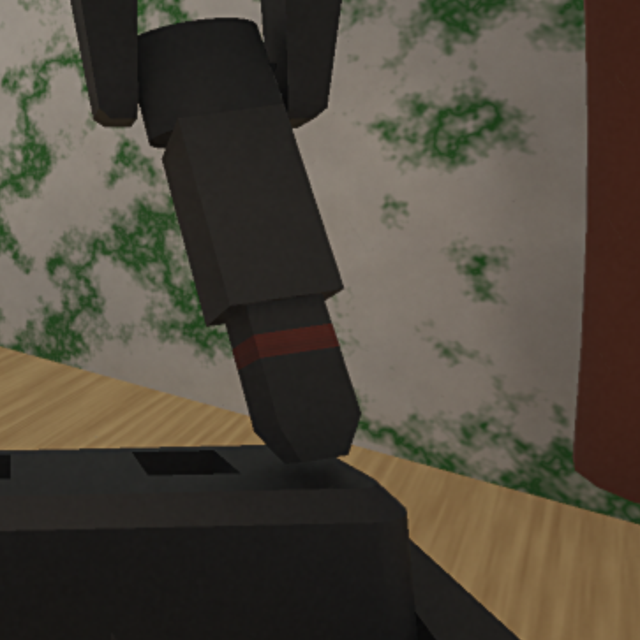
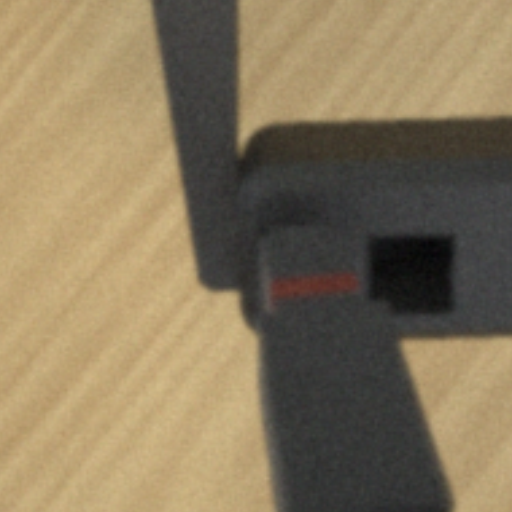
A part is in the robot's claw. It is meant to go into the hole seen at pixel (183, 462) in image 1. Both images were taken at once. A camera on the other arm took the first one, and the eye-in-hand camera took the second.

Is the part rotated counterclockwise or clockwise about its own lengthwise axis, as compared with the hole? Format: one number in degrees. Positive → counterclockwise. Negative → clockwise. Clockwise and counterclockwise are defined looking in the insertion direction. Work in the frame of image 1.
+0.1
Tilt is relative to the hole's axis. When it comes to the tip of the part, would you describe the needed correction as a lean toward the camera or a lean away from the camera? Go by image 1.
Away
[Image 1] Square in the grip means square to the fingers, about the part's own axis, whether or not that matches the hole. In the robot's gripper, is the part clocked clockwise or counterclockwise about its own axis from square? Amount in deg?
Clockwise, 1.3 deg
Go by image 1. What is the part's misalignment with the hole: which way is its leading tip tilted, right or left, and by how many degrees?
Right, 11.7 degrees
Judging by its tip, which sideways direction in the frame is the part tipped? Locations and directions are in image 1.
Right
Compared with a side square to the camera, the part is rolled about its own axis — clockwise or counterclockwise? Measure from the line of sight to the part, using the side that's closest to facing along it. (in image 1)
Counterclockwise
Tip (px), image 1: (315, 459)
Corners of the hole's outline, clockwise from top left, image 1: (131, 452), (214, 450), (241, 473), (147, 475)
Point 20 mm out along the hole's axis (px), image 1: (172, 248)
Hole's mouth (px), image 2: (411, 275)
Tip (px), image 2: (296, 244)
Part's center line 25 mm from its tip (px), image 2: (347, 461)
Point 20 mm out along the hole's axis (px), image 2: (444, 384)
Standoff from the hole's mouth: 1.0 mm
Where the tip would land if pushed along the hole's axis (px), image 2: (296, 240)
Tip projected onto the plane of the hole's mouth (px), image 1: (316, 471)
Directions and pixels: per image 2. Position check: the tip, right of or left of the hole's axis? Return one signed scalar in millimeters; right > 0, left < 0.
-10.0
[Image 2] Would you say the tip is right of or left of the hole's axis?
Left
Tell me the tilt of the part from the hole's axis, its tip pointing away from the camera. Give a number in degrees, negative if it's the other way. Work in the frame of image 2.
-17.3
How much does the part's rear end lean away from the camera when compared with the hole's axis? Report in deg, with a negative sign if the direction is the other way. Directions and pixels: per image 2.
+17.3
